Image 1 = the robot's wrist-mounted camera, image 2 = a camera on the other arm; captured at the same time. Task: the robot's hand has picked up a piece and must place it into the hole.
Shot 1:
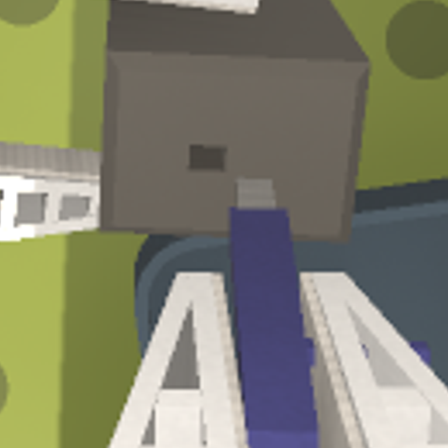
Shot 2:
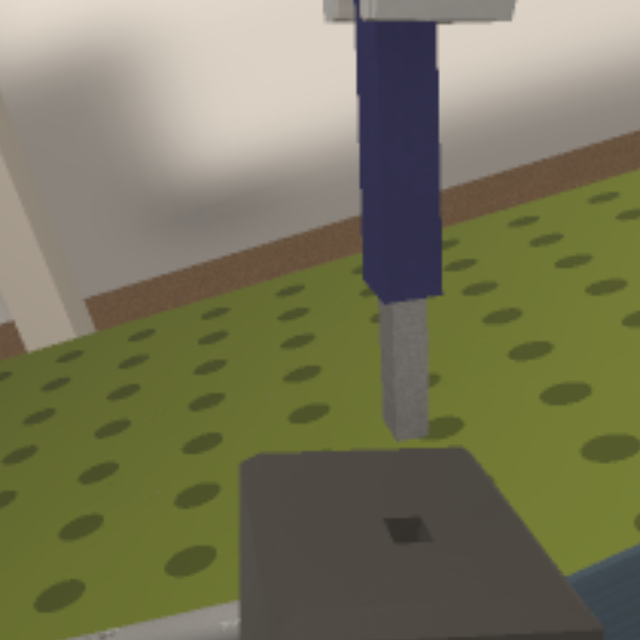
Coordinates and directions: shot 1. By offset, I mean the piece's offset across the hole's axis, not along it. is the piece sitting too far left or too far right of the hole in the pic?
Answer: too far right

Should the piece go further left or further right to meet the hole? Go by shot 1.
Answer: left

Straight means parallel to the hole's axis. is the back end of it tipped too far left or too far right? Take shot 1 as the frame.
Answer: left

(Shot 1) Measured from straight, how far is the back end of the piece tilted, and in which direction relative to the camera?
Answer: 7.8°, toward the camera

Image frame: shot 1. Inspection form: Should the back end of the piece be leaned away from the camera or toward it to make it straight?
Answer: The back end should be leaned 7.8° away from the camera.

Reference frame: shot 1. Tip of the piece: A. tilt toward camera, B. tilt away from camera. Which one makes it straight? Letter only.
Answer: A

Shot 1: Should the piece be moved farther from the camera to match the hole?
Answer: No

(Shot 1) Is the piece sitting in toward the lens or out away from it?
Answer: out
